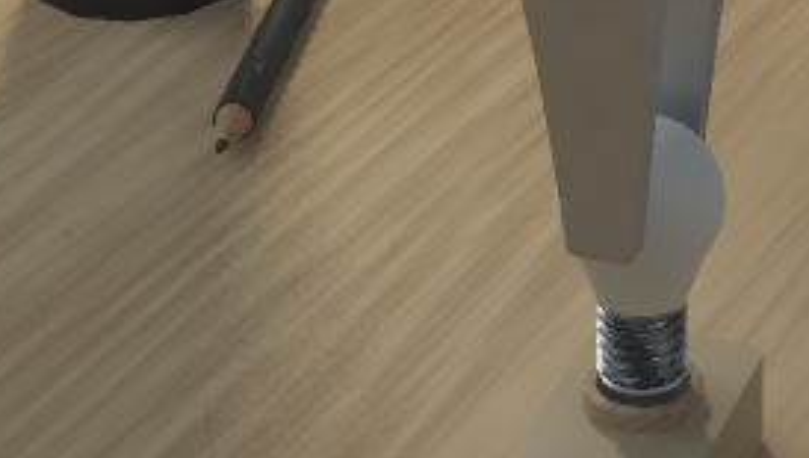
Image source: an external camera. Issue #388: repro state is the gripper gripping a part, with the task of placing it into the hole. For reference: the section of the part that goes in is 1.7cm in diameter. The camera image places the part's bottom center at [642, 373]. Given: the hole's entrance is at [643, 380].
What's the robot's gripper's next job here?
It's lined up and straight, so push it straight in.
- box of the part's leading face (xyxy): [601, 352, 683, 396]
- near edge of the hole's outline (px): [643, 407]
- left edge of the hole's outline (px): [595, 381]
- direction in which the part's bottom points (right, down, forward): [0.00, 0.94, 0.34]
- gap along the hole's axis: 1.6 mm
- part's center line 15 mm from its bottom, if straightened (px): [641, 302]
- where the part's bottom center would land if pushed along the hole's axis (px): [642, 381]
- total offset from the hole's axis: 0.3 mm
